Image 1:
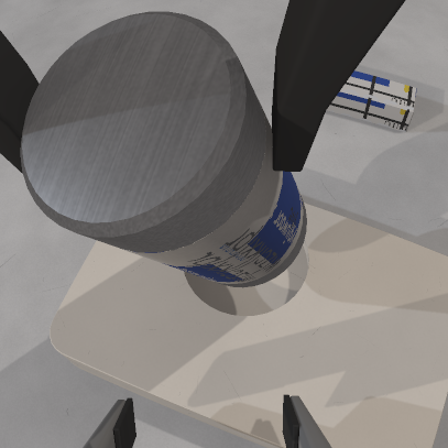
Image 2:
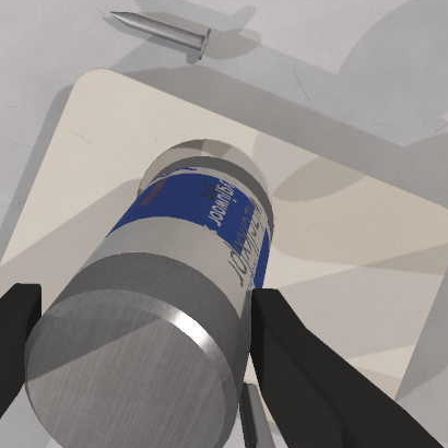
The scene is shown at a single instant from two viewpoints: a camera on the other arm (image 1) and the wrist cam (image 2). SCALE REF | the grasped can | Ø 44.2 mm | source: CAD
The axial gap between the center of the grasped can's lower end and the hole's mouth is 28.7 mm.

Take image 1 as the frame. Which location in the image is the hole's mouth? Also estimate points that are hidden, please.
(245, 256)

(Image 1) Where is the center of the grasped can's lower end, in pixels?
(243, 224)

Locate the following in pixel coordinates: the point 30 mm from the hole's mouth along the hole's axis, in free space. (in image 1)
(245, 216)

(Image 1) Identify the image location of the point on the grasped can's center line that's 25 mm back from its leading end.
(224, 206)

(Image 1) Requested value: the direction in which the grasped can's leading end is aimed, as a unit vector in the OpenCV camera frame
[0.25, 0.01, 0.97]

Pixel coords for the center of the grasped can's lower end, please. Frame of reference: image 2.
(206, 218)

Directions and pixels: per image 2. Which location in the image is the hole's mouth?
(204, 207)

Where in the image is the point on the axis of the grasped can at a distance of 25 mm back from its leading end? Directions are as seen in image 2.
(191, 250)

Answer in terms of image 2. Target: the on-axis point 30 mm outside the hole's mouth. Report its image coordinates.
(208, 210)

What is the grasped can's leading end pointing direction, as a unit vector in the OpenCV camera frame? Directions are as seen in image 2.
[0.22, -0.31, 0.93]

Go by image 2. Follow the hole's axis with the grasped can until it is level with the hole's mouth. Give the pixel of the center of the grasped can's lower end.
(202, 214)

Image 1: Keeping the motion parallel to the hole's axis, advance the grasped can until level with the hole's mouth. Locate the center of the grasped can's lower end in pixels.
(244, 262)

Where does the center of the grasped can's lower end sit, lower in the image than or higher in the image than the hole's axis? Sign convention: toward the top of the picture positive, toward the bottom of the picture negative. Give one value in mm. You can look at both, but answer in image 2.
-3

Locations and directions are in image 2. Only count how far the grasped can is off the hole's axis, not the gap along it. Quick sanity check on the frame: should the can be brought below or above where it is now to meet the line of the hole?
Above

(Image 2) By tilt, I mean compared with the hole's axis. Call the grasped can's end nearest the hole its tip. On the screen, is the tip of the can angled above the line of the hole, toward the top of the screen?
Yes

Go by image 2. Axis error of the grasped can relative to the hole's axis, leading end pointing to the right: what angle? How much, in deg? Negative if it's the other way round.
13
